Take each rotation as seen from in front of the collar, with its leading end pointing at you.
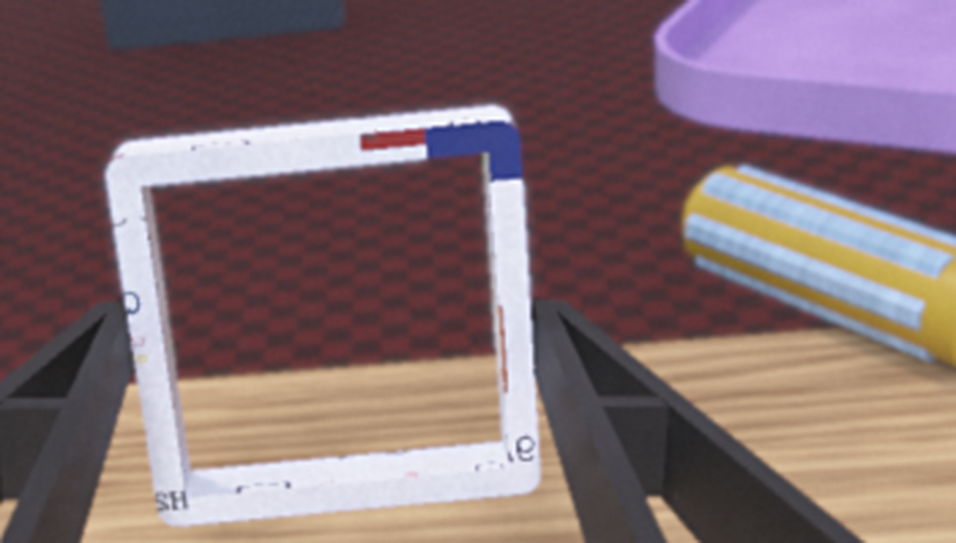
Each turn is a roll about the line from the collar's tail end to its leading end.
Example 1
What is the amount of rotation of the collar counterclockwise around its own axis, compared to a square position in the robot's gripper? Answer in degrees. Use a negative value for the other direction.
-5
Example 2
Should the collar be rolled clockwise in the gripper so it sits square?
No
